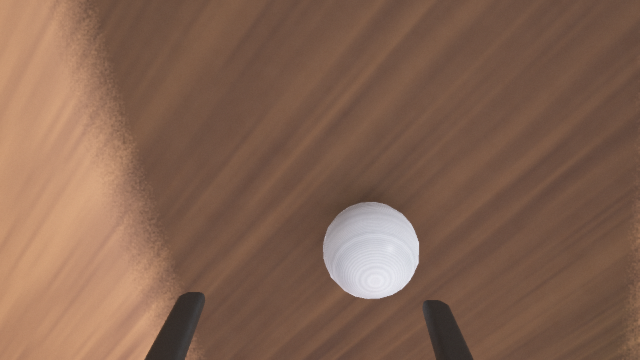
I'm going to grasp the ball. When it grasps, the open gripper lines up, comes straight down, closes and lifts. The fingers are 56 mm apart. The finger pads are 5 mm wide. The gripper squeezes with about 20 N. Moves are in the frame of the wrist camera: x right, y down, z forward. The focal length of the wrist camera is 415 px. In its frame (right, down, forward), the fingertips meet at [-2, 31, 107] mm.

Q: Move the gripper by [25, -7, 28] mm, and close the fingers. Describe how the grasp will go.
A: It's held firmly, and lifts cleanly.
